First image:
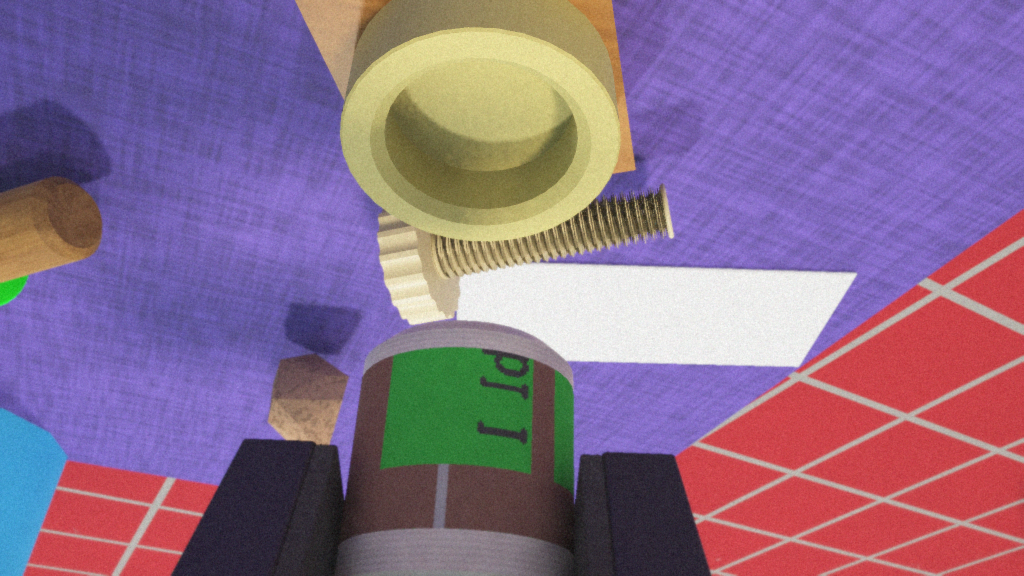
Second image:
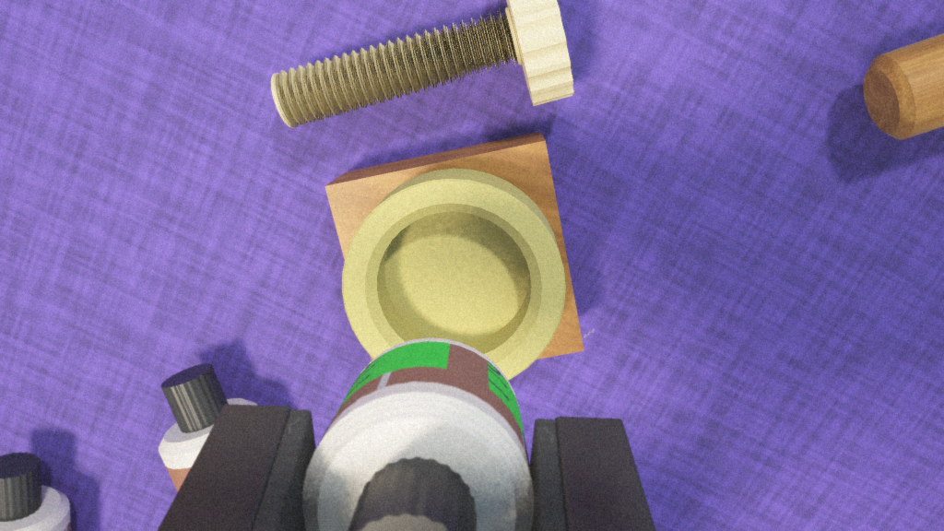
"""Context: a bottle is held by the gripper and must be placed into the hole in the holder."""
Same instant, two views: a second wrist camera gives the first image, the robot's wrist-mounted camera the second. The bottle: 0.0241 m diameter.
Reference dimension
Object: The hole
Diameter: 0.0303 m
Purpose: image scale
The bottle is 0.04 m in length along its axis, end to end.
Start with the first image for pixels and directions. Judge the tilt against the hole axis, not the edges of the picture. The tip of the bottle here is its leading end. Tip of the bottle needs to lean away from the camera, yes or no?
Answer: Yes
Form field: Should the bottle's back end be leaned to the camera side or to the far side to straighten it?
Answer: The back end should be leaned 8° to the camera side.
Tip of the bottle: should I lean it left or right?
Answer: Left.
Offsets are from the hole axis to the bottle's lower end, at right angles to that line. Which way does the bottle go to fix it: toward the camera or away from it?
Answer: Away from the camera, 5 mm.
